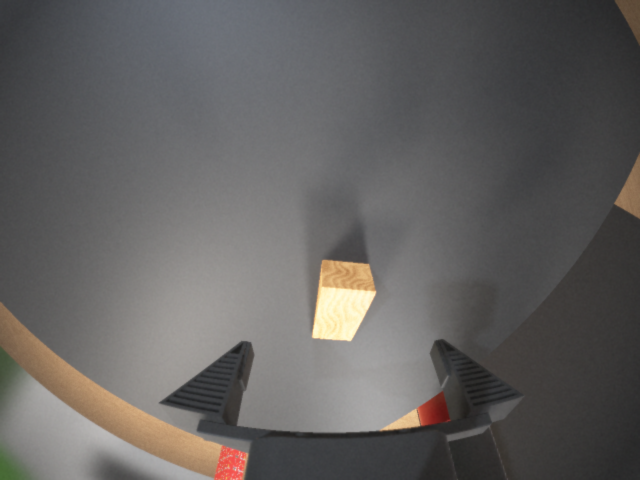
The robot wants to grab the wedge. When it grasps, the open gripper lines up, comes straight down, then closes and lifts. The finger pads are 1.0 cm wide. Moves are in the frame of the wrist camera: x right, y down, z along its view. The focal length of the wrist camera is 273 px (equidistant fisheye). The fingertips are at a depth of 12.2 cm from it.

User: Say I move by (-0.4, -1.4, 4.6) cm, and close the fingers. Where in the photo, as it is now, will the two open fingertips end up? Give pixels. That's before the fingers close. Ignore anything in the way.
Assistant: (263, 301) and (401, 301)

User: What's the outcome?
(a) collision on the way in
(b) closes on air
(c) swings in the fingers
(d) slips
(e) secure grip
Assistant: e
